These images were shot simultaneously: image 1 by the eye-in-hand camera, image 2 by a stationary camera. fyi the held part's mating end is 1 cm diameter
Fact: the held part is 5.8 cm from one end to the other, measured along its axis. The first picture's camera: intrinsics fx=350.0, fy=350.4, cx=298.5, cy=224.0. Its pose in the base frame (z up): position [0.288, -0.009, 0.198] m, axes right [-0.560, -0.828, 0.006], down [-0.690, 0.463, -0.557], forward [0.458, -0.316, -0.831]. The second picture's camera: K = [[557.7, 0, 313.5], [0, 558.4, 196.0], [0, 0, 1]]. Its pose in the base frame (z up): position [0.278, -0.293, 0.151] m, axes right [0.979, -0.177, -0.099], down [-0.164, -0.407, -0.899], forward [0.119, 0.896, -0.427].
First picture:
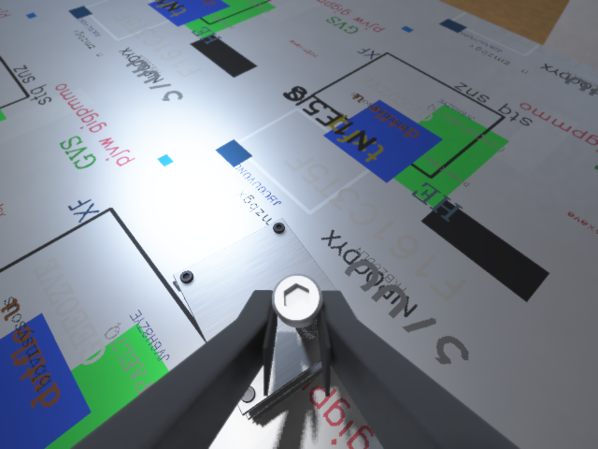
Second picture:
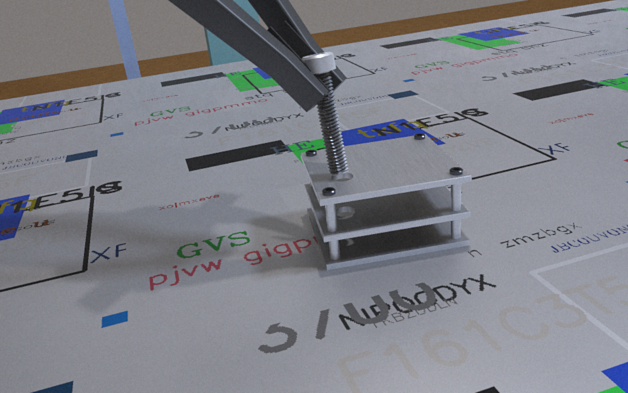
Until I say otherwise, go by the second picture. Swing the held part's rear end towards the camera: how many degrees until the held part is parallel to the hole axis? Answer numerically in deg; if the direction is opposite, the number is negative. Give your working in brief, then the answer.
If it were straight, the held part would be seen about 67° from end-on
It's seen about 75° from end-on
Its rear end leans 75 - 67 = 8° away from the camera, so its bottom points towards the camera
Answer: 8
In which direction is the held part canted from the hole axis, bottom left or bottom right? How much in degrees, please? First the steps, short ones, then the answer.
Bottom at (339, 172)
50 mm back along its center line: (320, 72)
If it were straight, that would be at (330, 73)
The difference has a component of 10.5 px left
At about 2.14 px/mm, that's 10.5 / 2.14 = 4.9 mm
Its rear end leans asin(4.9 / 50) = 6° that way, so its bottom points right
Answer: right, 6°
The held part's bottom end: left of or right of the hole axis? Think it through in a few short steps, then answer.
Bottom at (339, 172), hole at (342, 176)
Gap along the axis ≈ 2.0 mm
Pushed straight in, it lands at (339, 176)
Its miss has a component of 2.8 px left
Scale that way ≈ 2.0 px/mm
Offset = 2.8 / 2.0 = 1.4 mm
Answer: left
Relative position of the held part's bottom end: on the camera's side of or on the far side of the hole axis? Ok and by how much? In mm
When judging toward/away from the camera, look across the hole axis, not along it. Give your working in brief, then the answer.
The second picture: bottom at (339, 172), hole at (342, 176)
The first picture: bottom at (308, 328), hole at (308, 326)
Let g be the gap along the axis, d the offset away from the second picture's camera, and s the offset to the right in the second picture
s ≈ -1.4 mm
In the second picture it looks 2.2 mm out along the axis: 0.92 g + 0.4 d = 2.2
In the first picture it looks -0.1 mm across the axis (right is positive): -0.87 d - 0.49 s = -0.1
Solving: g = 2.0 mm, d = 0.9 mm
Answer: far side, 0.9 mm
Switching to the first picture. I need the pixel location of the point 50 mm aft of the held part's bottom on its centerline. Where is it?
(298, 303)
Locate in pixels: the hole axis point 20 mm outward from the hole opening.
(309, 311)
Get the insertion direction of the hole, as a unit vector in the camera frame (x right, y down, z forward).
[-0.01, 0.56, 0.83]
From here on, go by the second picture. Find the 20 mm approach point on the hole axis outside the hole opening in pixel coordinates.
(339, 139)
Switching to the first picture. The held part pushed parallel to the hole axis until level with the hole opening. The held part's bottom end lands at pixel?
(307, 329)
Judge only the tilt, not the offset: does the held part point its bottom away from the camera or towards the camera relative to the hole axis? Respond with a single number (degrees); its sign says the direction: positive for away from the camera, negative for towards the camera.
9
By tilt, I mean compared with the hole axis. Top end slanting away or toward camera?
toward
